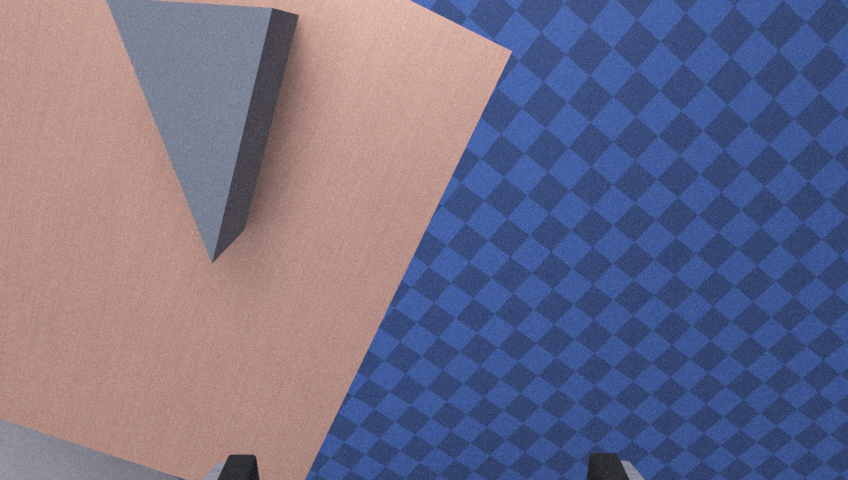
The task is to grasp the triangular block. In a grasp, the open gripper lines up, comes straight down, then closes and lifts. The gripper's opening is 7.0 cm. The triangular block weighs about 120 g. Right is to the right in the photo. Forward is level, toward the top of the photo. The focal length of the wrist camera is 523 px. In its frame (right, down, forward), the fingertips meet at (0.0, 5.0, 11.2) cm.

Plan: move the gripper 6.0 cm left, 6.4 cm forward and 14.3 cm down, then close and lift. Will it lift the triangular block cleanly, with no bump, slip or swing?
No
